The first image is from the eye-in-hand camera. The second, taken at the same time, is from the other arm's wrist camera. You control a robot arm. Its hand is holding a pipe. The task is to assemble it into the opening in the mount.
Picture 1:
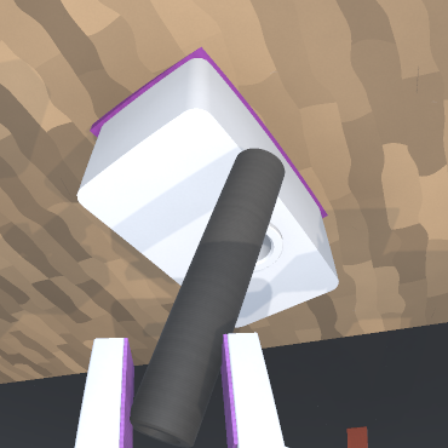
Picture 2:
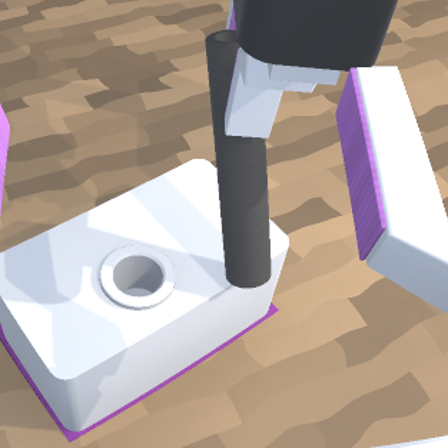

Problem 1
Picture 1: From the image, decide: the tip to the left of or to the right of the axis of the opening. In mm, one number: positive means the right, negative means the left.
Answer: +6.7

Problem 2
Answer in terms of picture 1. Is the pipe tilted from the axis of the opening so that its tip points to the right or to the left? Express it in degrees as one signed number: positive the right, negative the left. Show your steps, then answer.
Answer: Tip at (259, 168)
50 mm back along its center line: (204, 314)
If it were straight, that would be at (280, 304)
The difference has a component of 77.8 px to the left
At about 4.63 px/mm, that's 77.8 / 4.63 = 16.8 mm
Its rear end leans asin(16.8 / 50) = 20° that way, so its tip points to the right
=> +20

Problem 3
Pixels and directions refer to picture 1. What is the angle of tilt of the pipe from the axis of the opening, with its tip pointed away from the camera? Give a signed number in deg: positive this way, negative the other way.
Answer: -6

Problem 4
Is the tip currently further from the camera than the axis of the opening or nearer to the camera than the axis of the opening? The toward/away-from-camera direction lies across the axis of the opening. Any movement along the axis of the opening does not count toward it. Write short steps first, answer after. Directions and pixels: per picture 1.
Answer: Picture 1: tip at (259, 168), opening at (248, 248)
Picture 2: tip at (248, 274), opening at (137, 274)
Let g be the gap along the axis, d the offset away from picture 1's camera, and s the offset to the right in picture 1
s ≈ 6.7 mm
In picture 1 it looks -23.1 mm out along the axis: 0.7 g + 0.71 d - 0.02 s = -23.1
In picture 2 it looks 35.4 mm across the axis (right is positive): -0.99 d + 0.16 s = 35.4
Solving: g = 2.4 mm, d = -34.7 mm
=> Nearer

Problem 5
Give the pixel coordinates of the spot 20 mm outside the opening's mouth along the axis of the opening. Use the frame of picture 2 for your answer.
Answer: (138, 236)

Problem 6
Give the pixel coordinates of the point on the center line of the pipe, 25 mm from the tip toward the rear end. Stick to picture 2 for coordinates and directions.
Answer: (244, 208)

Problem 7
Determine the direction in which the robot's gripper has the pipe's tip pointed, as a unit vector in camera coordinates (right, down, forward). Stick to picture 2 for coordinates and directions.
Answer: [0.10, 0.92, 0.37]

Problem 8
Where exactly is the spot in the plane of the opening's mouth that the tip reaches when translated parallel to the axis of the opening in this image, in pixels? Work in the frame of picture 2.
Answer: (247, 278)

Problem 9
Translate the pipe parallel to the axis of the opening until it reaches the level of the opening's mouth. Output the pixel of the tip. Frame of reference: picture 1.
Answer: (258, 163)
